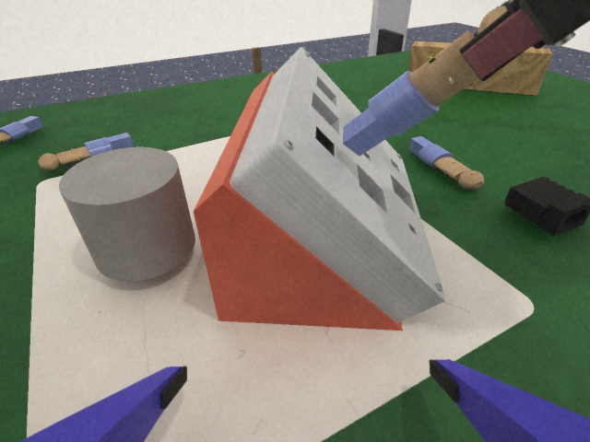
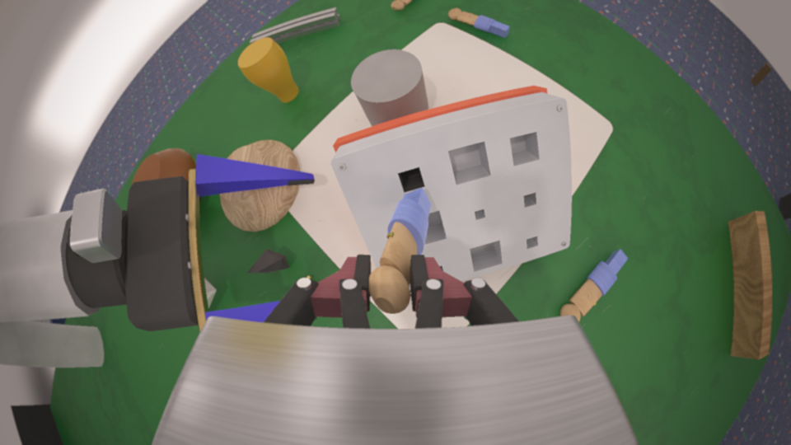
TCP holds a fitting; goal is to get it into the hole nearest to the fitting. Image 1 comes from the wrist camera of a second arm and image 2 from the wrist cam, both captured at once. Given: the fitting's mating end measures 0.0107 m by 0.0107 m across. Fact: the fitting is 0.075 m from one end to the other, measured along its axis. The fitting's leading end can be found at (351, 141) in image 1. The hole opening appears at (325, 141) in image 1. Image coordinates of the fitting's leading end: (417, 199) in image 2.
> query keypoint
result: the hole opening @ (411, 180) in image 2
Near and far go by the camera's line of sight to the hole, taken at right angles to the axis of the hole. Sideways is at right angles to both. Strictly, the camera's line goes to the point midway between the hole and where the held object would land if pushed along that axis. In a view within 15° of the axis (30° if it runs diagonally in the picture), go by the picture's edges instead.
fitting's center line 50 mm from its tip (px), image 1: (455, 68)
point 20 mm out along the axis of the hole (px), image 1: (360, 111)
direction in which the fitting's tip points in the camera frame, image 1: [-0.64, 0.39, 0.66]
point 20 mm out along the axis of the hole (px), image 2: (414, 195)
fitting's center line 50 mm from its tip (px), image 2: (399, 258)
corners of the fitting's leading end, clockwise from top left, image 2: (405, 194), (422, 187), (430, 203), (413, 209)
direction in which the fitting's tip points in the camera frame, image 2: [0.21, -0.53, 0.82]
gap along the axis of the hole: 8.0 mm
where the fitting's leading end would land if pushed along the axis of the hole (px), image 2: (416, 192)
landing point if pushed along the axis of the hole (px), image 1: (337, 152)

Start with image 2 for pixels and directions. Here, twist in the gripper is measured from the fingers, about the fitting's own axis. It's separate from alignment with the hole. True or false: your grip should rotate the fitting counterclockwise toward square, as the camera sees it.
False

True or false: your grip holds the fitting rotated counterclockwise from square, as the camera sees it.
True

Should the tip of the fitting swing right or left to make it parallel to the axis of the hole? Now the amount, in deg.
left, 14°

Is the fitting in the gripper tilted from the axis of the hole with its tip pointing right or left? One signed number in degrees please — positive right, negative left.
14

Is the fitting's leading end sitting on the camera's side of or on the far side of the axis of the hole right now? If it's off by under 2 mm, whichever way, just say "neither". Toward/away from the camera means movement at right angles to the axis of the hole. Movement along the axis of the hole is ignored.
far side

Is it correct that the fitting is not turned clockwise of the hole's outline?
Yes

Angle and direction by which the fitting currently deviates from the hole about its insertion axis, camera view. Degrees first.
11° counterclockwise
